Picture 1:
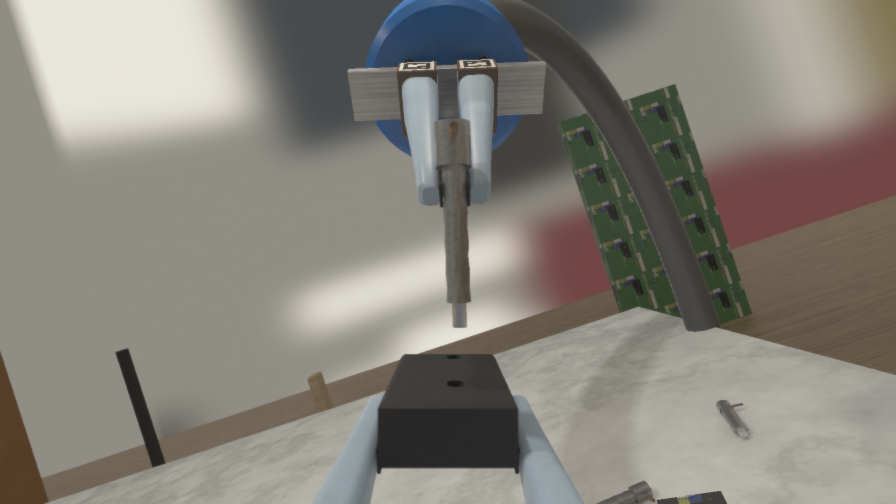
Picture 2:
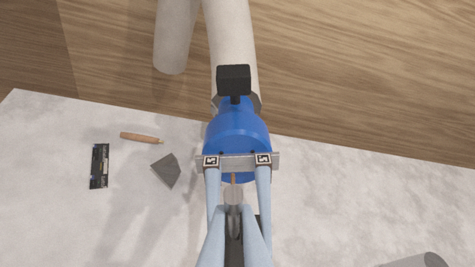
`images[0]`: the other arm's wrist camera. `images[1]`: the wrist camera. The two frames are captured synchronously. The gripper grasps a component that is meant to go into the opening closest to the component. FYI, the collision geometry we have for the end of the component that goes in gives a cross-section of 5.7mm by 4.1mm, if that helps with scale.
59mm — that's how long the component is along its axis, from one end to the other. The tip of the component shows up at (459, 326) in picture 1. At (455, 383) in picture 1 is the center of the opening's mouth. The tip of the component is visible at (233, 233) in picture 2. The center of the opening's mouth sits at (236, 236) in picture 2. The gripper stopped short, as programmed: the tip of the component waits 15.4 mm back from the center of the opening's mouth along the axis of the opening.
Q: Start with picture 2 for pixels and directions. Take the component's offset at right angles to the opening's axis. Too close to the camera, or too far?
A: Too close.
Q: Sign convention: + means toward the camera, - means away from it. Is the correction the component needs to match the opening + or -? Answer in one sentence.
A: The correction is -.
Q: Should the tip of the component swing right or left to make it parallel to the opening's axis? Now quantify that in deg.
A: 2° right
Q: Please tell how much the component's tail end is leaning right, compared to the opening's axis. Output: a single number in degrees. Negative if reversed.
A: 2
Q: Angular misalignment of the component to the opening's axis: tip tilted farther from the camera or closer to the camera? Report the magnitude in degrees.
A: 0°
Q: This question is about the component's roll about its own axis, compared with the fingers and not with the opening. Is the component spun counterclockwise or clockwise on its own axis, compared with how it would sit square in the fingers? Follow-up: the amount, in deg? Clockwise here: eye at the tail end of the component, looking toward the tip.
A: Hard to tell from this view: probably between 18° clockwise and 13° counterclockwise. A closer look or another angle would help.
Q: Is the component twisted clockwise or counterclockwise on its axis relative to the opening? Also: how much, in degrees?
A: Hard to tell from this view: somewhere between 7° clockwise and 24° counterclockwise. I'd look again from closer, or from another side.
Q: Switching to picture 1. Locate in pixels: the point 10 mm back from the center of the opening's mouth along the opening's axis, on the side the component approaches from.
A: (455, 347)
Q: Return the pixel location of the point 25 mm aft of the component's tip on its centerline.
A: (456, 240)
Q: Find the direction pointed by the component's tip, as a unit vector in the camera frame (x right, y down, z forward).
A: [0.04, 1.00, -0.01]
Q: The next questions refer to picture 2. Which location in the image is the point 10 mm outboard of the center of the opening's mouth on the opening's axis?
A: (236, 231)
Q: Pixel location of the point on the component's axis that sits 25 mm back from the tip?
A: (233, 219)
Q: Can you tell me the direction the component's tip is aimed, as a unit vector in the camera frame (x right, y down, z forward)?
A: [-0.01, 0.66, 0.75]
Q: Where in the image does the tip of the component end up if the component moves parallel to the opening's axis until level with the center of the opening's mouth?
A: (234, 241)
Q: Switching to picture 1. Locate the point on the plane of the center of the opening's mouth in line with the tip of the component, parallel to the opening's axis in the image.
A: (459, 380)
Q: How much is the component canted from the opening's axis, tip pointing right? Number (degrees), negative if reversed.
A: 2
